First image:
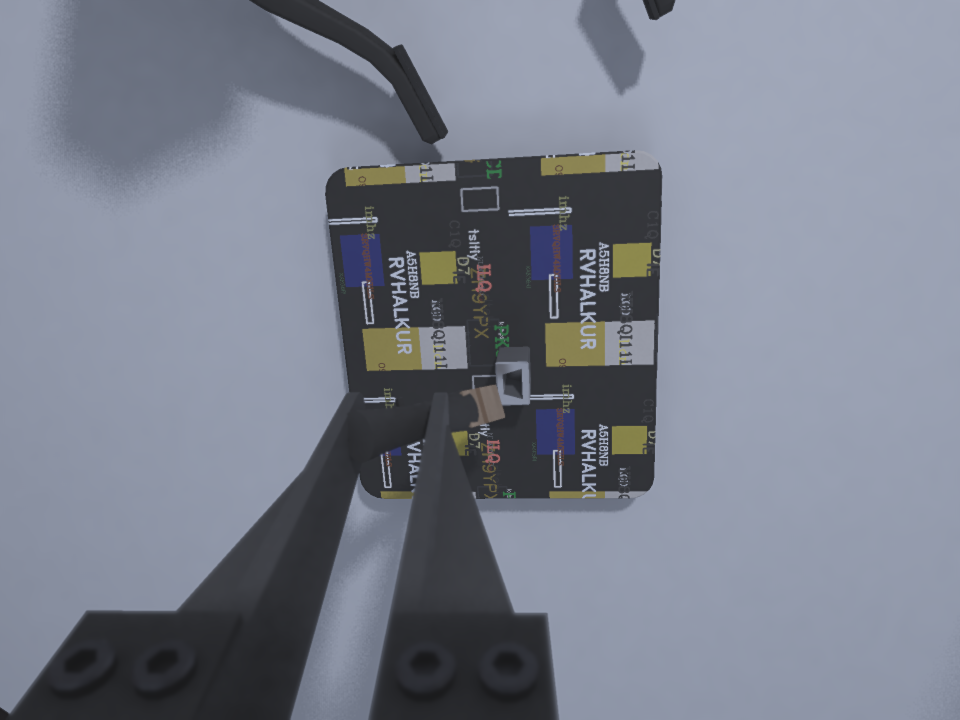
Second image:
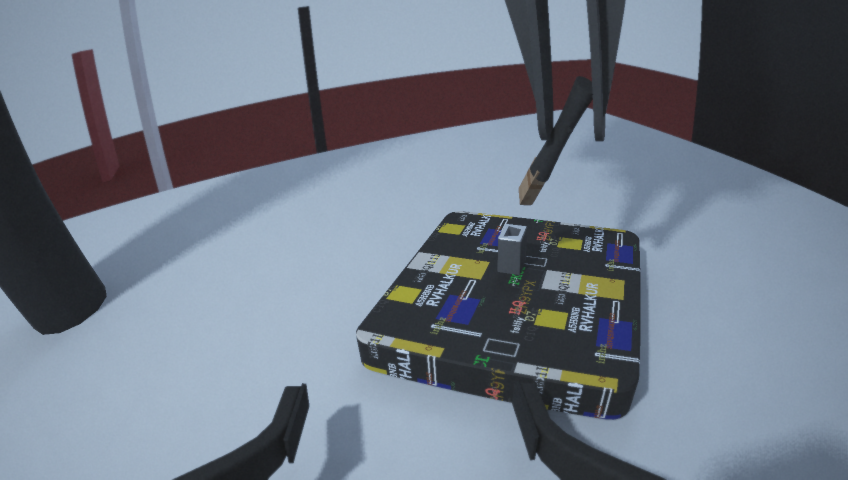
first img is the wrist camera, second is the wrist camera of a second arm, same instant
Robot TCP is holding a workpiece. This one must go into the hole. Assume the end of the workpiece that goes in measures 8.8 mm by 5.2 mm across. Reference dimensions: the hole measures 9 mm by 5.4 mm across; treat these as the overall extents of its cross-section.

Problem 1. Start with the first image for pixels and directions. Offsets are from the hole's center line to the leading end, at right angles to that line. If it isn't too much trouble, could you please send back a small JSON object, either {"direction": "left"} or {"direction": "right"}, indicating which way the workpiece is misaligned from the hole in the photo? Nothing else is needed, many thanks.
{"direction": "left"}
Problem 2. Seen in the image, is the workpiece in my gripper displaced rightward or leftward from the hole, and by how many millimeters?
Leftward, 4.1 mm
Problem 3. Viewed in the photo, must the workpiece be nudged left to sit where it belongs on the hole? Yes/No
No
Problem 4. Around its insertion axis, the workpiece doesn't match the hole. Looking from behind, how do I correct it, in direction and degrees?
Clockwise by 19.1°
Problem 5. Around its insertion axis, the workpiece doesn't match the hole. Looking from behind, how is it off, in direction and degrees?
Counter-clockwise by 19.1°
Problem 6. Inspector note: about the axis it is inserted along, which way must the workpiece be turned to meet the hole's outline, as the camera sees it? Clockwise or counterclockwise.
clockwise
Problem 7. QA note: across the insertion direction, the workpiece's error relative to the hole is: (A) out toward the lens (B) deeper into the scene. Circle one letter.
B
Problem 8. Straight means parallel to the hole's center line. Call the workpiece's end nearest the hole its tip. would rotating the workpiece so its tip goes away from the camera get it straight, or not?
no
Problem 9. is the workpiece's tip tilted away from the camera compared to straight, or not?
yes
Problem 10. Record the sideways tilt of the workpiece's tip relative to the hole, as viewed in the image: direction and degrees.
Right, 26.6°
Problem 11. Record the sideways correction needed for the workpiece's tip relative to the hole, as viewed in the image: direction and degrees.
Left, 26.6°
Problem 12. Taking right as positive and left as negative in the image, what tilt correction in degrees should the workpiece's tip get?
-26.6°
